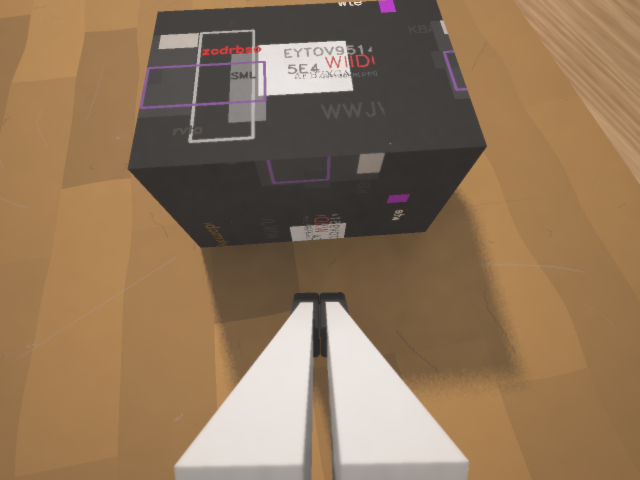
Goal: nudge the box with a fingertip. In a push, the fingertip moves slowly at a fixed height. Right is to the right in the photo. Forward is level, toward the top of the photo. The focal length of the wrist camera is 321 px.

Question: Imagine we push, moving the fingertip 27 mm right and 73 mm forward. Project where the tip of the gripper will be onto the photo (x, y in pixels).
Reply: (370, 166)

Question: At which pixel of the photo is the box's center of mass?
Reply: (307, 134)

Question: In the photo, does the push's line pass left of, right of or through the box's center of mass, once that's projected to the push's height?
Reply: Right of it

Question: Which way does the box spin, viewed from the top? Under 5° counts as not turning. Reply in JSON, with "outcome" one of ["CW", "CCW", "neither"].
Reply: {"outcome": "CCW"}

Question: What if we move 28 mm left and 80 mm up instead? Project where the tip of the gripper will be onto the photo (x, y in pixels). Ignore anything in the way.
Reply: (184, 226)
